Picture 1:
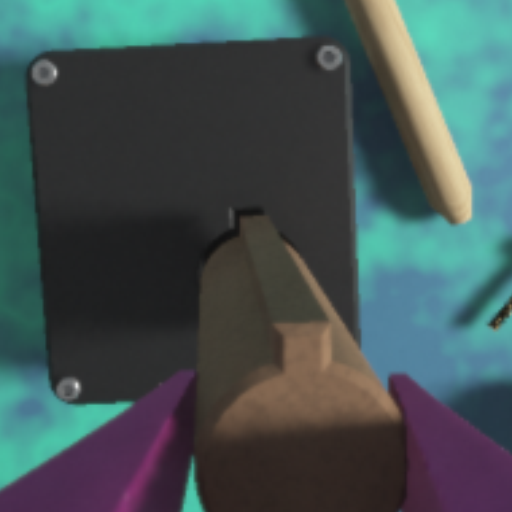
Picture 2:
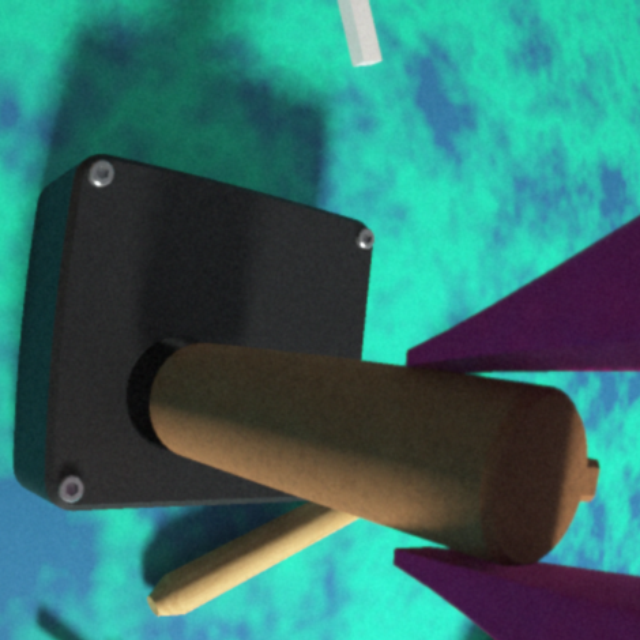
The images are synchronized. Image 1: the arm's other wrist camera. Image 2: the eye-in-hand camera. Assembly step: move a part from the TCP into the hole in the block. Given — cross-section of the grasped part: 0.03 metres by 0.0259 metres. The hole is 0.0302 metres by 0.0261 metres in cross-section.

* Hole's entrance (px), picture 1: (249, 277)
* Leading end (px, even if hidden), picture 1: (254, 286)
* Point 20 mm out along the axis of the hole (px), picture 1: (249, 299)
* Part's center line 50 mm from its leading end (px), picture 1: (273, 355)
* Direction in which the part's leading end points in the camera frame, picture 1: [-0.05, -0.07, 1.00]
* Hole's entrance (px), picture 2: (177, 393)
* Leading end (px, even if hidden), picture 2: (198, 400)
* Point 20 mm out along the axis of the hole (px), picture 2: (220, 396)
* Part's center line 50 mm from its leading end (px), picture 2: (343, 433)
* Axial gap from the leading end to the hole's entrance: 10.0 mm
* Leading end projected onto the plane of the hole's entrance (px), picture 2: (178, 398)
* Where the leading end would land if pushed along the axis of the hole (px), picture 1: (254, 276)
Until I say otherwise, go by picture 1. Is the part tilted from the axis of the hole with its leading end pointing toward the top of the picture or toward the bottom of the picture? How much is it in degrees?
Down, 2 degrees
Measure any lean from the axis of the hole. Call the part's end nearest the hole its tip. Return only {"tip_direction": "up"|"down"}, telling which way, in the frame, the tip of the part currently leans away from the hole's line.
{"tip_direction": "down"}
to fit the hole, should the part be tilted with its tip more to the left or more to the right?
right
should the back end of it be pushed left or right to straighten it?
left
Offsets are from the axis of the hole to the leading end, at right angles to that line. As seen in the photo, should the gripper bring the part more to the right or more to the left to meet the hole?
It should bring it more to the left.
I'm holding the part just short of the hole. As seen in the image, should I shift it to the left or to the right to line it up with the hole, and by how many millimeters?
To the left, 1.2 mm
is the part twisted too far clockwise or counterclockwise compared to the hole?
clockwise
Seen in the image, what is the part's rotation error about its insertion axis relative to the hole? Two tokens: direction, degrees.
clockwise 2
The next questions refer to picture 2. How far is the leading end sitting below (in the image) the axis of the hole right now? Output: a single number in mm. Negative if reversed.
1.2
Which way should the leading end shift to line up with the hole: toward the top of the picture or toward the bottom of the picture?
Up
